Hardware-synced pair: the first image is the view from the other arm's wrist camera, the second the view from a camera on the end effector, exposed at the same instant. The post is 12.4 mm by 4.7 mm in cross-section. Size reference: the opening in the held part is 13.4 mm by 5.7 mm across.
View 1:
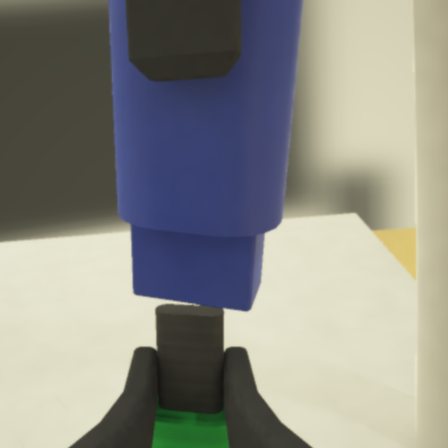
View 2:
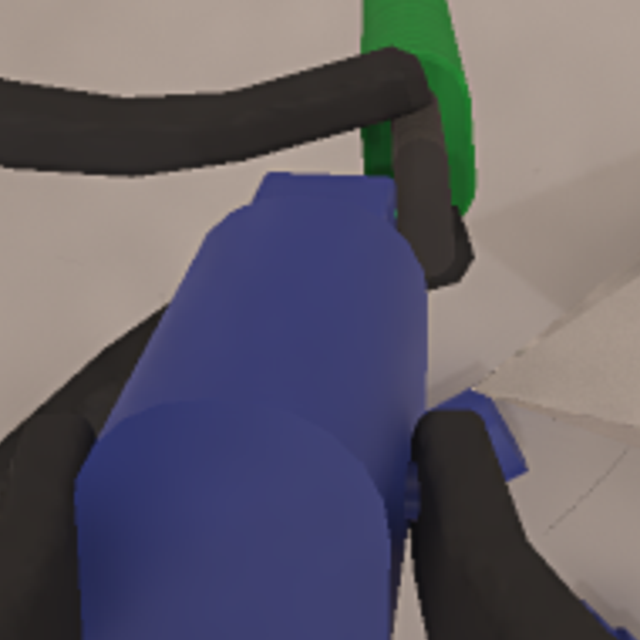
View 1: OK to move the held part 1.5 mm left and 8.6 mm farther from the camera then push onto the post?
No. Swing the held part's tail end 6 degrees farther from the camera, pivoting on its leading end. Turn it 6 degrees counterclockwise, as seen from its tail end. Then make that move, and push it straight on.
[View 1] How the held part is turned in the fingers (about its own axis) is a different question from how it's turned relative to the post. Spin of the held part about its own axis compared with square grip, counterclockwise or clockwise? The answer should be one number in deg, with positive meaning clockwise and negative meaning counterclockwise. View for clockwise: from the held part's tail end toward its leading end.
-1
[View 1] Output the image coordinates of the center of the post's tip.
(189, 309)
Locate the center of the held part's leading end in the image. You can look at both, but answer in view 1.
(198, 289)
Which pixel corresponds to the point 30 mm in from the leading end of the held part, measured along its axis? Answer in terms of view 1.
(203, 88)
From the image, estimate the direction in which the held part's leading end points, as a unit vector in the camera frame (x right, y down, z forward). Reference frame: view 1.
[-0.02, 0.91, 0.42]
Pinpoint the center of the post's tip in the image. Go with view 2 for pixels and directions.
(424, 208)
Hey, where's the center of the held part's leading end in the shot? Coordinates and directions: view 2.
(329, 279)
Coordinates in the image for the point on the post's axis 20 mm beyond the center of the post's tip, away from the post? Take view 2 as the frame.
(432, 293)
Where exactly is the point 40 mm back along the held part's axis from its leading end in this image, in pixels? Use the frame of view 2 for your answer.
(241, 556)
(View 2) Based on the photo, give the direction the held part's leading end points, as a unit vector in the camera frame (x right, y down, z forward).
[0.15, -0.34, 0.93]
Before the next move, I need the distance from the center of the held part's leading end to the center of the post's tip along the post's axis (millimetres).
7.1 mm
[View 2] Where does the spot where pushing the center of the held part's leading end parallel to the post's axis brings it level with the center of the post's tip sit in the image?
(331, 249)
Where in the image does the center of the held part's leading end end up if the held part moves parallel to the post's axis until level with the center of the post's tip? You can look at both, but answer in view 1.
(198, 330)
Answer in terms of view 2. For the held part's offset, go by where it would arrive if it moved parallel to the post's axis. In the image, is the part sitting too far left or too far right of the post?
Left
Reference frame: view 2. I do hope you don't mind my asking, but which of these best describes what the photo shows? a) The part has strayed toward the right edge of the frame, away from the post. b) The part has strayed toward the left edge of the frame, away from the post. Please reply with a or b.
b
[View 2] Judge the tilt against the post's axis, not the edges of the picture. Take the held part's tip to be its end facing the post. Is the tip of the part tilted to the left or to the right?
The tip is tilted to the right.
